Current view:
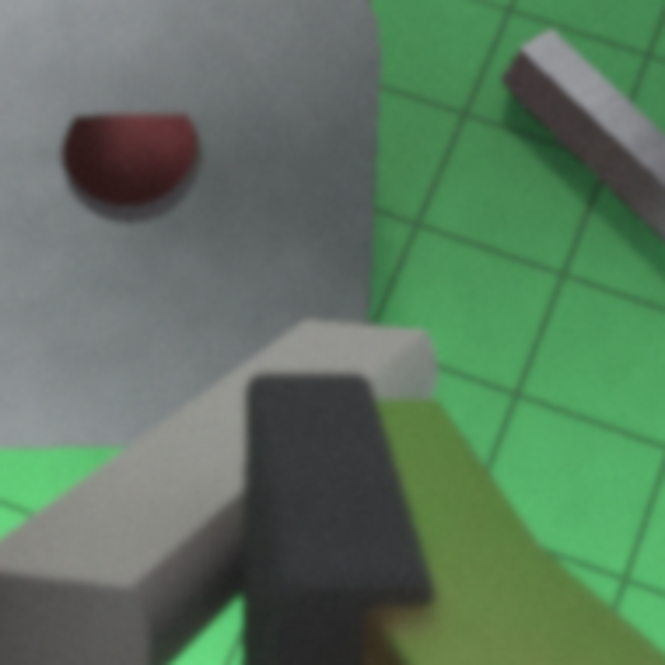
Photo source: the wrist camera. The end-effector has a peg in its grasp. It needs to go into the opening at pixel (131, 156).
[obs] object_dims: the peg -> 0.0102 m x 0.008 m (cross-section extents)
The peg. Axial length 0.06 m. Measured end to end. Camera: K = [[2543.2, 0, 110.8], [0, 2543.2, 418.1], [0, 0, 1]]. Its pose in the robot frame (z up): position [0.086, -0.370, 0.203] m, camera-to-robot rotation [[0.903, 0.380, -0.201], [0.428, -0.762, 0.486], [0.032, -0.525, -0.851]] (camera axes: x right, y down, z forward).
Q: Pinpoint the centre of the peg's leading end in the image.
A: (363, 367)
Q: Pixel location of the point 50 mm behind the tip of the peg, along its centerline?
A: (118, 573)
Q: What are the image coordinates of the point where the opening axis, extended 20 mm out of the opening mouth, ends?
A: (146, 234)
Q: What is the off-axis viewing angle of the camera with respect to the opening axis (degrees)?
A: 17 deg
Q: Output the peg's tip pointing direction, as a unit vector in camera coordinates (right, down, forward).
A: [0.33, -0.22, 0.92]
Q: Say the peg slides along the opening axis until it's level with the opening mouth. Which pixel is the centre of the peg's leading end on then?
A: (290, 176)
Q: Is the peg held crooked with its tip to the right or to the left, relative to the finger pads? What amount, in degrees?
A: right, 20 deg
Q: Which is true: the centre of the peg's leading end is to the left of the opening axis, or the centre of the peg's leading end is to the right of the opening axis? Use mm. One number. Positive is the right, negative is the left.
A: 12.2
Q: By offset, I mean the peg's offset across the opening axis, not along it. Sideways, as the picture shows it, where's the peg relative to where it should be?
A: Too far right
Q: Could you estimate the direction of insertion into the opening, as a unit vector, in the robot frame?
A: [-0.38, 0.72, -0.58]
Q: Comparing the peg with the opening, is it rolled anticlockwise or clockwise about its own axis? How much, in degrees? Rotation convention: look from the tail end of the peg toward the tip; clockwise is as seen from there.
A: anticlockwise, 1 deg
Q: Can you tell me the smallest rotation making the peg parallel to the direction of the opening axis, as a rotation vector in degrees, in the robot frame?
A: [2, 16, 18]
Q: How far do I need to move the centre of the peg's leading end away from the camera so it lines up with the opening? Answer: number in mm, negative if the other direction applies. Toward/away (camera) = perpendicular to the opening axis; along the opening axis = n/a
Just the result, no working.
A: -5.6
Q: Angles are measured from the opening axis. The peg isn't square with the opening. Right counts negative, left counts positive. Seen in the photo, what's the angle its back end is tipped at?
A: 19°
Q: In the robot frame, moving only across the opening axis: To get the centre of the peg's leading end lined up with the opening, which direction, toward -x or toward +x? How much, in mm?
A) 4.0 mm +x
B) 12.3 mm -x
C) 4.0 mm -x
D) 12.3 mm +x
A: B
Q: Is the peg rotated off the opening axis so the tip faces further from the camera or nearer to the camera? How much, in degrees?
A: further, 15 deg
